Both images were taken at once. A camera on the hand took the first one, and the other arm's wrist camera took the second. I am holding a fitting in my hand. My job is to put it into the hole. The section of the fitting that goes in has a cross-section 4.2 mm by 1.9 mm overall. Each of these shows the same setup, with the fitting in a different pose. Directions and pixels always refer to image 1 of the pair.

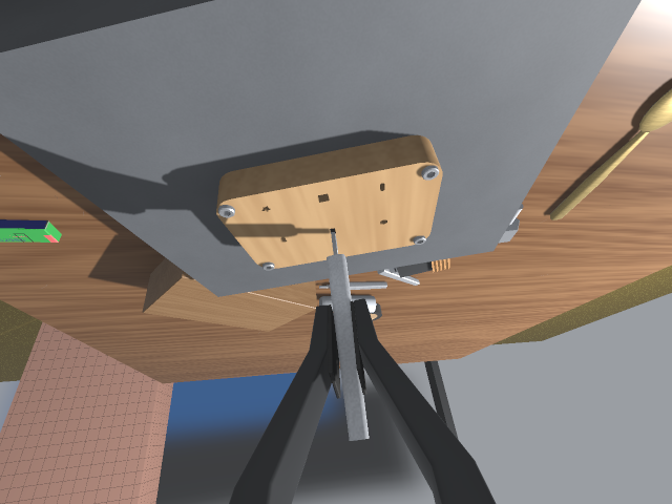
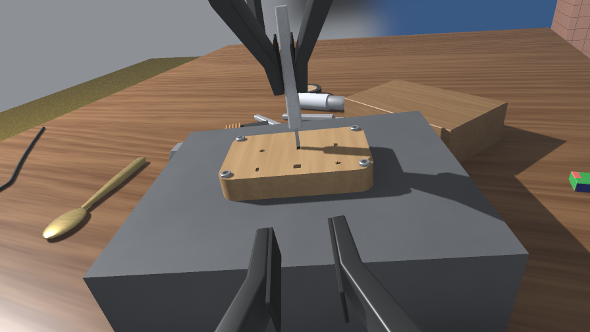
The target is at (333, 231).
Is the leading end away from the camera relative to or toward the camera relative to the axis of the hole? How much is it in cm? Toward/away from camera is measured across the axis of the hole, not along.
0.00 cm
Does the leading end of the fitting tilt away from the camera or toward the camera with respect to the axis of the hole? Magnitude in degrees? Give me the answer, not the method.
0°
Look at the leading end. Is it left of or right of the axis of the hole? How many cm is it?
0.00 cm
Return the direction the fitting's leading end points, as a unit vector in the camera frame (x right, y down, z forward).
[-0.11, -0.86, 0.50]

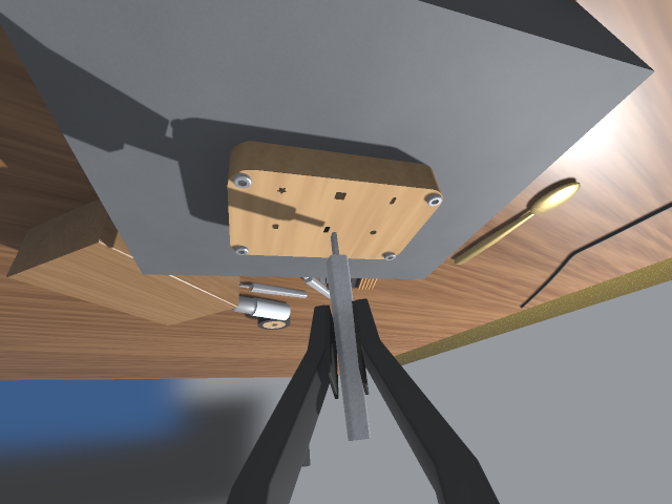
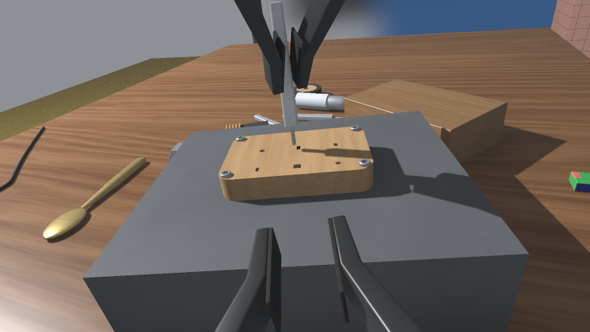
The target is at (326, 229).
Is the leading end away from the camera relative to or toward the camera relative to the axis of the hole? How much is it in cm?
toward, 0.15 cm
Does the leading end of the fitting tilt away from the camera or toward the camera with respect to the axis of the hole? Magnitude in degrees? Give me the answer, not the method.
0°
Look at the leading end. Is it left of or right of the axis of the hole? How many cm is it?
right, 0.29 cm
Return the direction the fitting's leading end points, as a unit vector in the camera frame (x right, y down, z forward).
[-0.11, -0.86, 0.50]

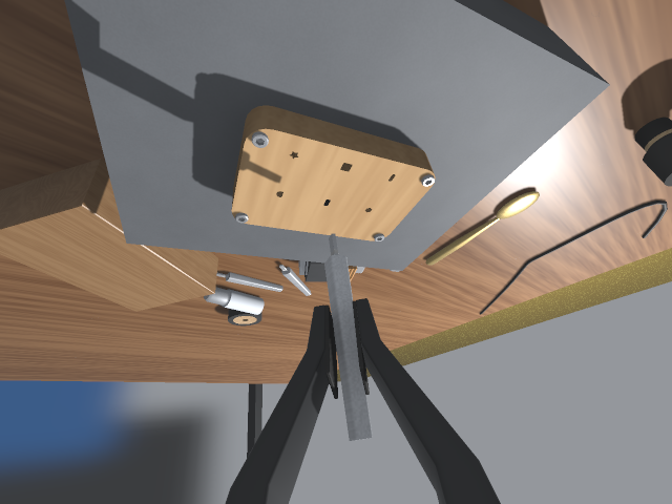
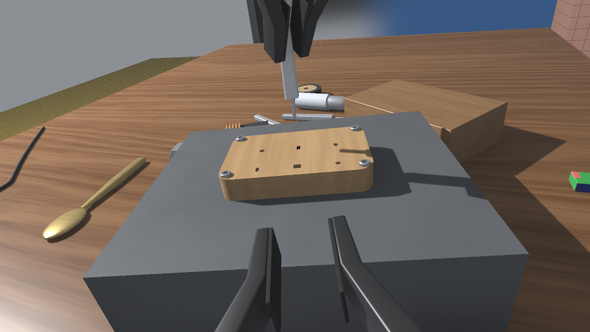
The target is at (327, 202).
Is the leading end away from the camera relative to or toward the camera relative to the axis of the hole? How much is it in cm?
toward, 0.01 cm
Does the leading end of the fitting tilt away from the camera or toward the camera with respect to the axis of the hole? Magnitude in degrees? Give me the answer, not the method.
0°
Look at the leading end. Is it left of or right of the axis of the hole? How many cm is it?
right, 0.01 cm
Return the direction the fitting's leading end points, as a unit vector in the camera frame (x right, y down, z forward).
[-0.12, -0.84, 0.53]

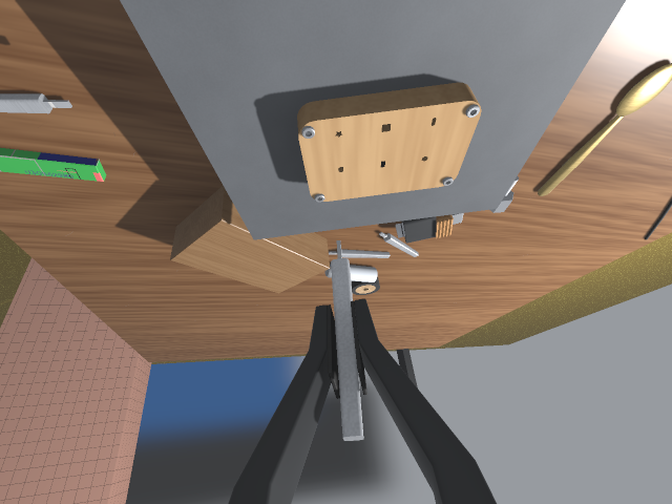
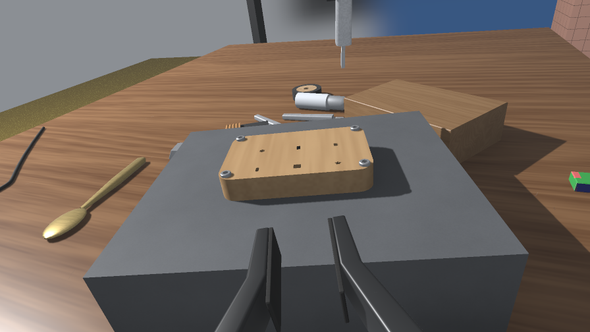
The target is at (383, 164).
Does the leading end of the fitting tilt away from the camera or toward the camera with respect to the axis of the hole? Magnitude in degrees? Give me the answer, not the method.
away, 11°
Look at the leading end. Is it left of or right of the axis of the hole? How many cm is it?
left, 3.09 cm
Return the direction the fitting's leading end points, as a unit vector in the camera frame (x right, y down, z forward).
[-0.05, -0.76, 0.65]

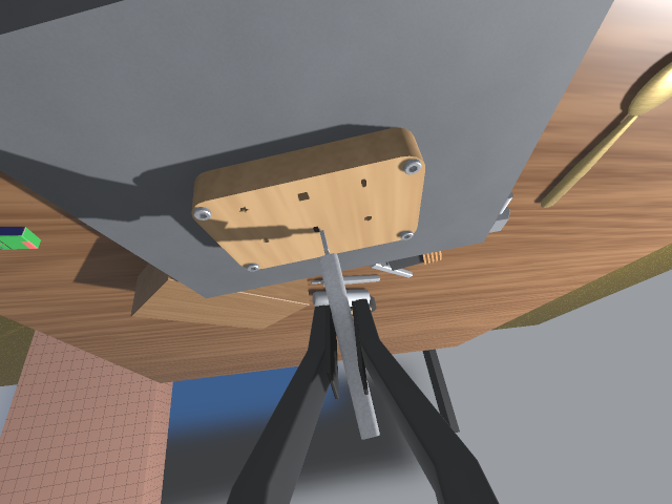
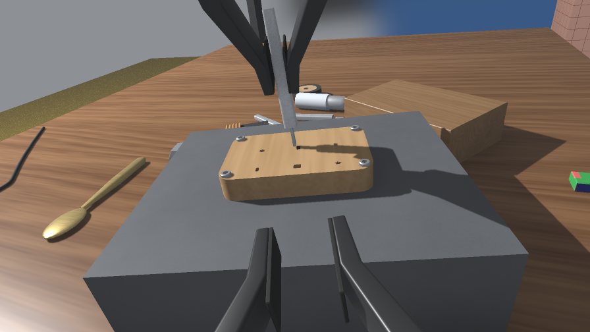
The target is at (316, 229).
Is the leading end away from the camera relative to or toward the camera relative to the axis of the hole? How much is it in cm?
away, 0.13 cm
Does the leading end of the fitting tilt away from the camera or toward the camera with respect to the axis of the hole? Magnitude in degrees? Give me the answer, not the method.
toward, 3°
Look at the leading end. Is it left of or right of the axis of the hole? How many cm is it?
right, 0.25 cm
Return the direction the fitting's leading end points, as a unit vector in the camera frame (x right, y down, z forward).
[-0.22, -0.88, 0.43]
